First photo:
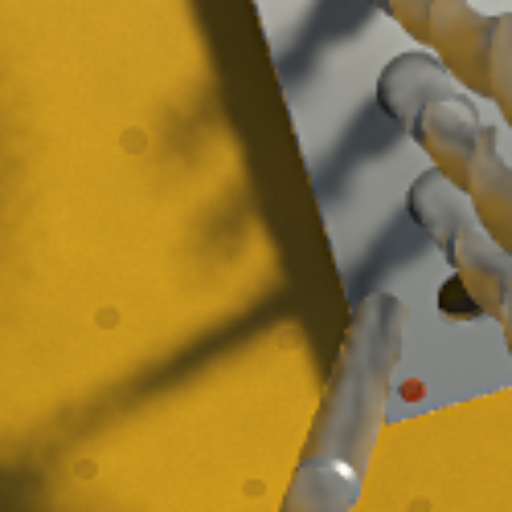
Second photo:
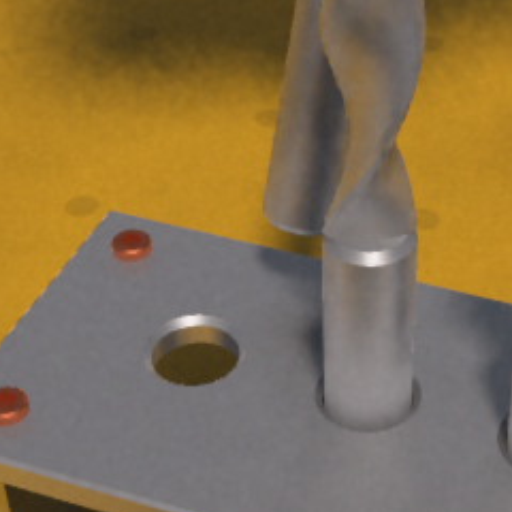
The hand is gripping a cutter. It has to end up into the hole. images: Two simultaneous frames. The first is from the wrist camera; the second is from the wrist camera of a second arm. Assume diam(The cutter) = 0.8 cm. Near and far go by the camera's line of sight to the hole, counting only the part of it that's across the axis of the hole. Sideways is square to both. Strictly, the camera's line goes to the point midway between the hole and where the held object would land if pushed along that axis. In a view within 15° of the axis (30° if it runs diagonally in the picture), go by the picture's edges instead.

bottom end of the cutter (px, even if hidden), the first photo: [382, 314]
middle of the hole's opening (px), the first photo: [466, 299]
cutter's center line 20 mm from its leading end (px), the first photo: [359, 385]
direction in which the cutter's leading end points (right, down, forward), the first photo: [0.34, -0.50, 0.80]
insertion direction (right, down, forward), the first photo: [0.00, -0.48, 0.88]
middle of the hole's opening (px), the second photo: [195, 349]
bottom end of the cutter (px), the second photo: [301, 222]
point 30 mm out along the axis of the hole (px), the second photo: [169, 78]
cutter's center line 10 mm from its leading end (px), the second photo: [318, 125]
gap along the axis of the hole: 7 mm
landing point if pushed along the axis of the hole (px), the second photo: [302, 279]
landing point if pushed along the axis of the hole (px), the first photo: [373, 294]
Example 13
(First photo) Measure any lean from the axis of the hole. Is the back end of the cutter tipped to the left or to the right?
left
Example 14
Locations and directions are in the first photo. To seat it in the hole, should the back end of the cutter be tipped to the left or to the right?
right
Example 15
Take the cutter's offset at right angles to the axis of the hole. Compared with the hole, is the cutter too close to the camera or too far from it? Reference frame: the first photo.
Too close
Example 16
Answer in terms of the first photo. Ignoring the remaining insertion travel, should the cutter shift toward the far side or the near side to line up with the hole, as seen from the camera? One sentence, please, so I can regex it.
It should shift toward the far side.
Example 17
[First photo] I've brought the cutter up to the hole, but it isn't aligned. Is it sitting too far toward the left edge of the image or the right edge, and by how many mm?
The left edge, 12 mm
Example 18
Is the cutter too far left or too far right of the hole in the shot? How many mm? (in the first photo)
Left, 12 mm
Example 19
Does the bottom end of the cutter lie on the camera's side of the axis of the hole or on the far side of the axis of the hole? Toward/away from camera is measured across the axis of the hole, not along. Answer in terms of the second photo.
far side
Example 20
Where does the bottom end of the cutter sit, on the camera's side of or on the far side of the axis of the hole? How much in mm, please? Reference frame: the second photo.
9 mm to the far side
